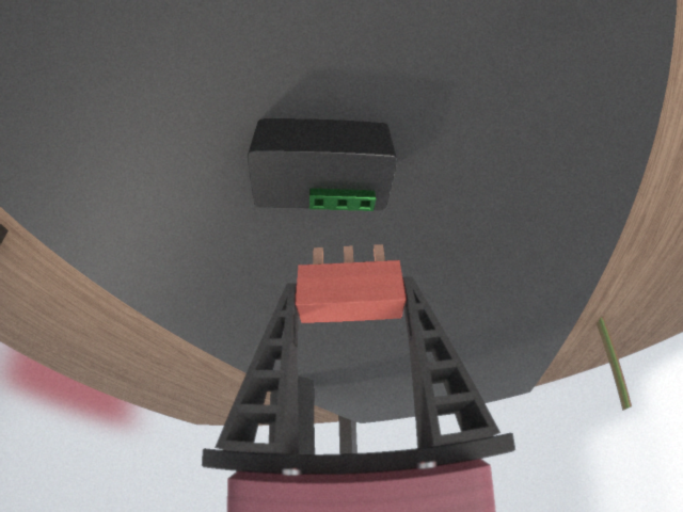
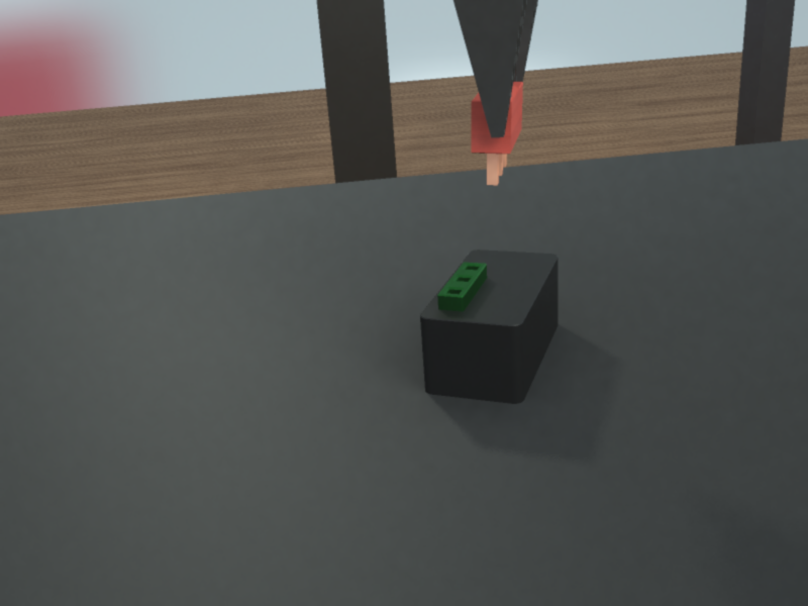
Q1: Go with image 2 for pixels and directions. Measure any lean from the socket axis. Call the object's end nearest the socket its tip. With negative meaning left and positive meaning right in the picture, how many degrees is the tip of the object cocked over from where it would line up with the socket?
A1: -3°
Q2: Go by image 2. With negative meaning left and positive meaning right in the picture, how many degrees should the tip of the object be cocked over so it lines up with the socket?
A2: 3°
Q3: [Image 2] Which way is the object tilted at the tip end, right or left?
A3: Left
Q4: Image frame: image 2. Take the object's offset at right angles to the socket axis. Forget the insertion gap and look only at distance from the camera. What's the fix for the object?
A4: Move it away from the camera.
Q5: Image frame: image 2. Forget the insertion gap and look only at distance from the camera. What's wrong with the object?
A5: Too close to the camera.
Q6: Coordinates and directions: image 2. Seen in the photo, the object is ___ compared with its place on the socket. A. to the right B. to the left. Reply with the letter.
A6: A
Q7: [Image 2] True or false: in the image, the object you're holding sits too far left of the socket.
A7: False
